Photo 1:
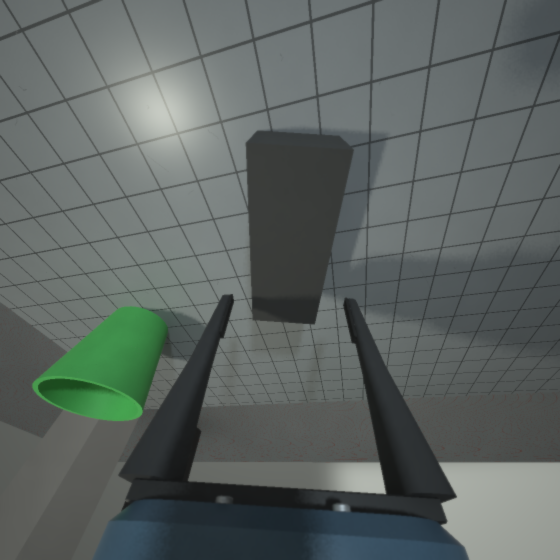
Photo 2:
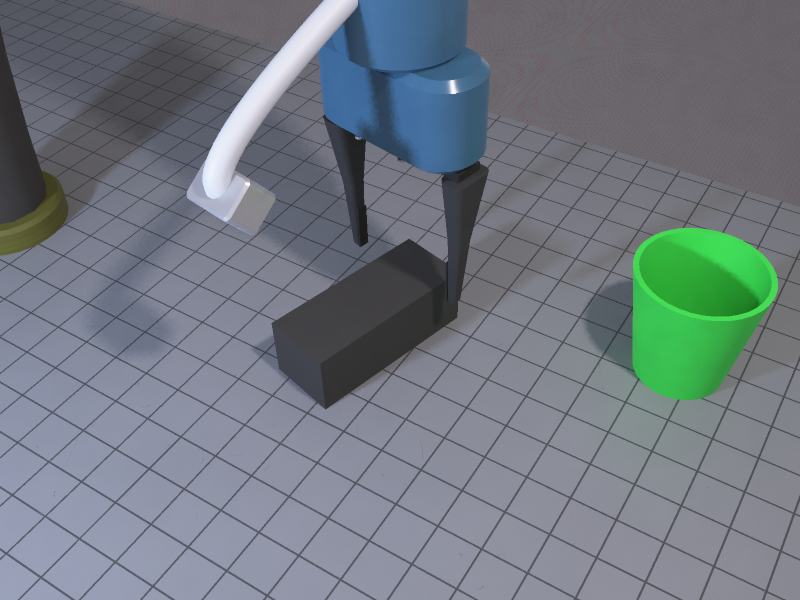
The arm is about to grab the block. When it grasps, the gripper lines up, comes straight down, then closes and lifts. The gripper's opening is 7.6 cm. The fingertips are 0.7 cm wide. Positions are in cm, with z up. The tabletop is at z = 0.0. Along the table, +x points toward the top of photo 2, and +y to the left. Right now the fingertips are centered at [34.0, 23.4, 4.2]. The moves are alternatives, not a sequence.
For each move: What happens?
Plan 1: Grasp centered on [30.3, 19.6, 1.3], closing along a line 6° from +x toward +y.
A finger hits the block on the way in.
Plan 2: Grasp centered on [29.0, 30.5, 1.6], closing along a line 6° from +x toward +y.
It slips out as the fingers close.
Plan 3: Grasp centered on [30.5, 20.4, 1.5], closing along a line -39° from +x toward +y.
The fingers miss it, and close on air.
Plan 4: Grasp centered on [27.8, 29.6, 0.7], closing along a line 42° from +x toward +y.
It's held firmly, and lifts cleanly.
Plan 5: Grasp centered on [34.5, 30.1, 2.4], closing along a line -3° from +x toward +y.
A finger hits the block on the way in.
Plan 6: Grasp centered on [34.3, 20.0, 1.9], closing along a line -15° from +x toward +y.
A finger catches its edge, and pushes it aside.
